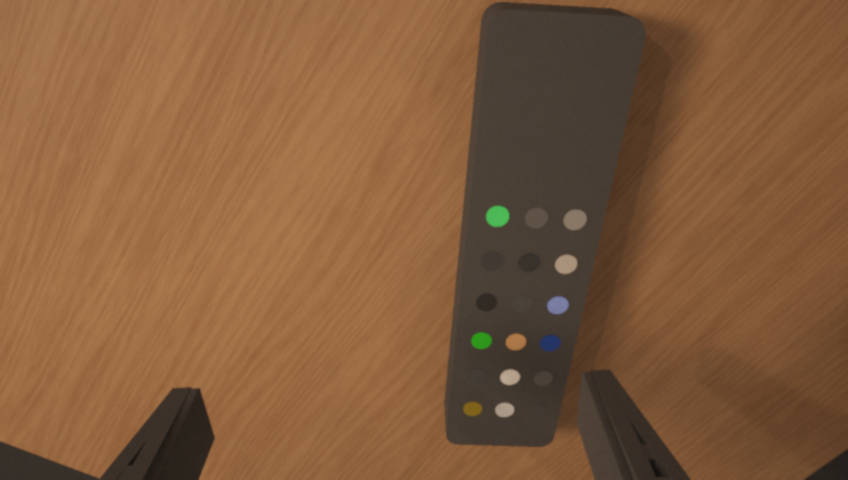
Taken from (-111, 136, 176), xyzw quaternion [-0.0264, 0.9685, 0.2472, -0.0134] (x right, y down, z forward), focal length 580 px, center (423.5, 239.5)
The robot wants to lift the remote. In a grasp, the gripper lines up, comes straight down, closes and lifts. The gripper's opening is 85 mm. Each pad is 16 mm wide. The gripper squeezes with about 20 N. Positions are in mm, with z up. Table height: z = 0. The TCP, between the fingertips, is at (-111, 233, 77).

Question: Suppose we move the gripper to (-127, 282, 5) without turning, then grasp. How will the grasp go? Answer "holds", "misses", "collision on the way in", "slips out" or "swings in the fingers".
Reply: collision on the way in
